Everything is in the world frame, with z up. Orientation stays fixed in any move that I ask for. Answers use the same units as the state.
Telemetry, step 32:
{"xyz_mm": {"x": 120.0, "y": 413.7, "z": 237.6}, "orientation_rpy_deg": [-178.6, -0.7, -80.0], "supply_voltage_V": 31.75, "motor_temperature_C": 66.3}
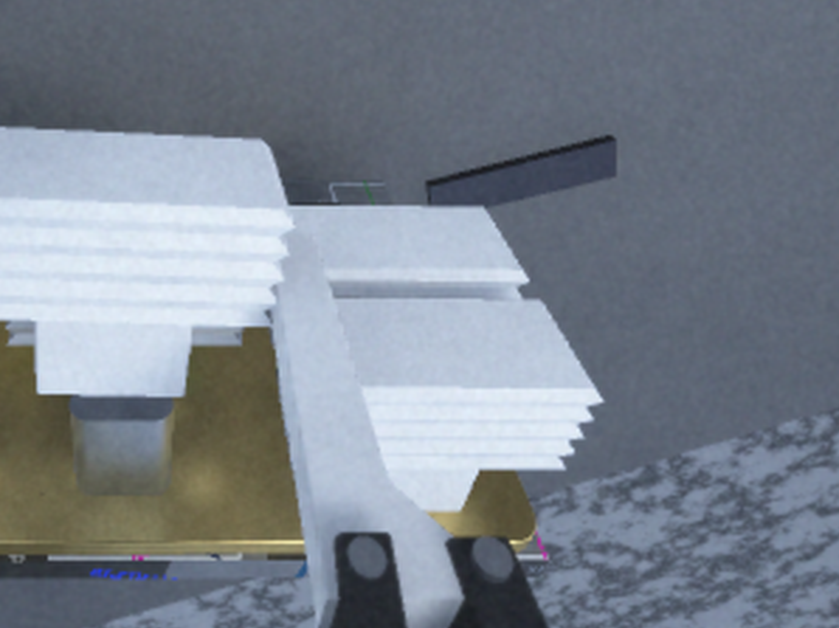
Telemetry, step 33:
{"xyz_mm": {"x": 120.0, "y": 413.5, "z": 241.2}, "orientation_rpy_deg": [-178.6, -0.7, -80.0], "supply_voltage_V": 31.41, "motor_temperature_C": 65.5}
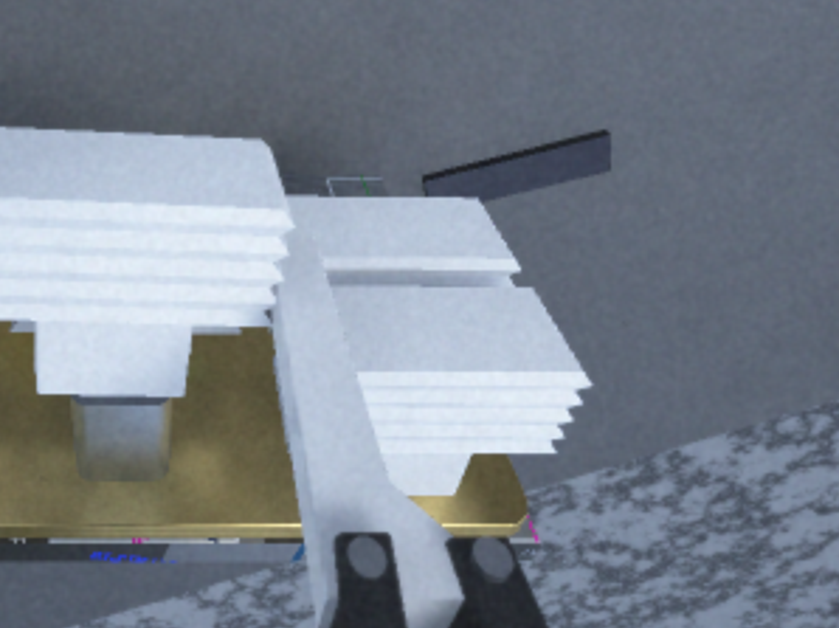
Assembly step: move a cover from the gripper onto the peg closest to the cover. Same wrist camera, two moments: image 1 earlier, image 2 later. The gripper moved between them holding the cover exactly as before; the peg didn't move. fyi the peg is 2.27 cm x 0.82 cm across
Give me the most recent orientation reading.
[-178.6, -0.7, -80.0]

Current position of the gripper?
{"x": 120.0, "y": 413.5, "z": 241.2}

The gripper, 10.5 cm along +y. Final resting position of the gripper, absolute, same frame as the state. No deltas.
{"x": 120.0, "y": 518.5, "z": 241.2}
